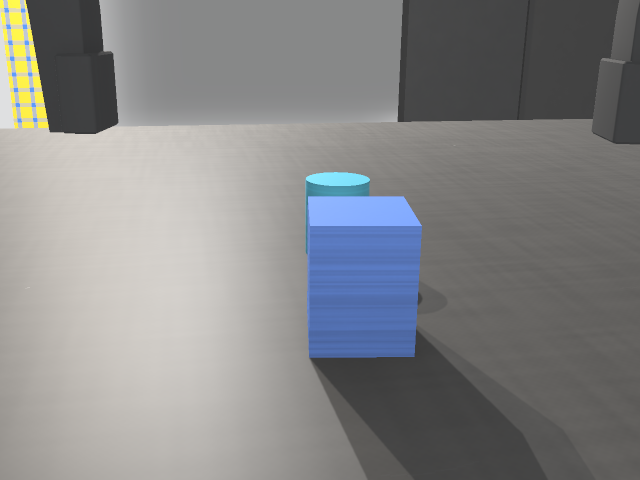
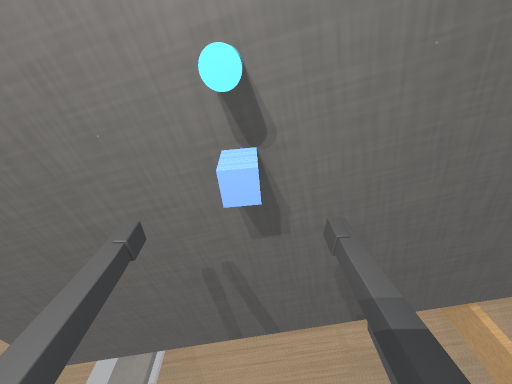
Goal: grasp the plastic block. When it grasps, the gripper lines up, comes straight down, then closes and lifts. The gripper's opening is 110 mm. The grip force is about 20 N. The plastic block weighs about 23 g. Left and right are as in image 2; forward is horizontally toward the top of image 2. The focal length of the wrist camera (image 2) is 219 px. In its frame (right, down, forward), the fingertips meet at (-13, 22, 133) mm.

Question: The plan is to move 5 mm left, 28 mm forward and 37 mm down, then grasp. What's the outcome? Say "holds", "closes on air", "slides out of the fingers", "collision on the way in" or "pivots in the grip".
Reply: holds

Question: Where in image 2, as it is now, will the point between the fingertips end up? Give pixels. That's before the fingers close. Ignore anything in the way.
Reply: (228, 160)
